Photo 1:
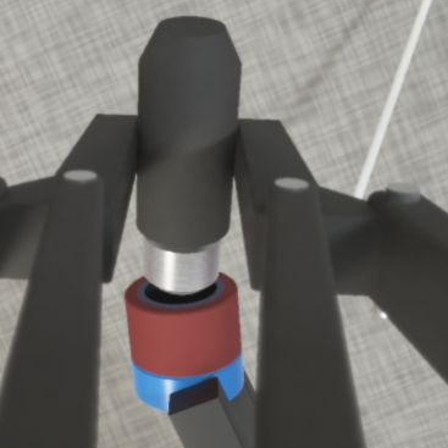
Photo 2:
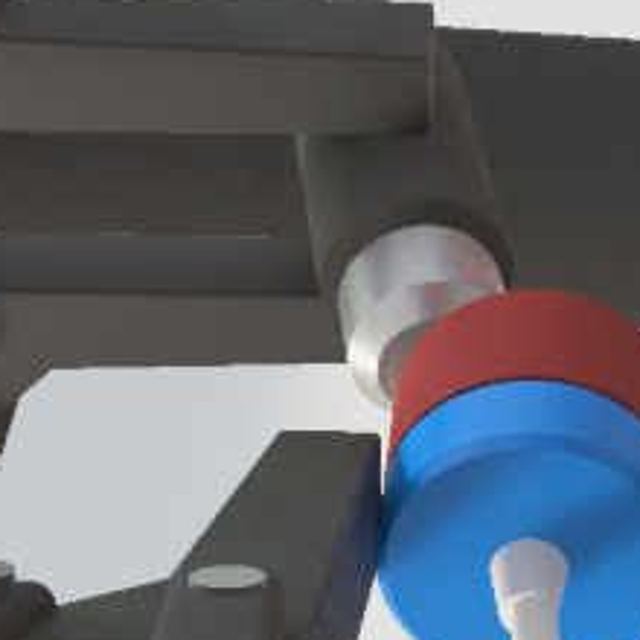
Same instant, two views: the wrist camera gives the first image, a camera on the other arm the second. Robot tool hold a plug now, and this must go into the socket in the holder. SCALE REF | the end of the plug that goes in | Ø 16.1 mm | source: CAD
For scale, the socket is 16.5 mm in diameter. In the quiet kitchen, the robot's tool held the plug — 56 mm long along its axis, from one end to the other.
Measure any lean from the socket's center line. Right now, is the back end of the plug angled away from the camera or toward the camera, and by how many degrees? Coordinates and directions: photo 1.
Toward the camera, 11 degrees
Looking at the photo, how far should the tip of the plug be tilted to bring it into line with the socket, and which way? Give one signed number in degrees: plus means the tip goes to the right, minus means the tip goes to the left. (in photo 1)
6°
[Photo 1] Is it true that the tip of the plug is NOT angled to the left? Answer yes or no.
no
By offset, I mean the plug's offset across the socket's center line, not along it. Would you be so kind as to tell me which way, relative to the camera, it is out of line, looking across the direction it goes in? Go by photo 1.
Toward the camera
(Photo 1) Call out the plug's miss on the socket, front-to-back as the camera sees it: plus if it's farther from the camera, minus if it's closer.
-9 mm
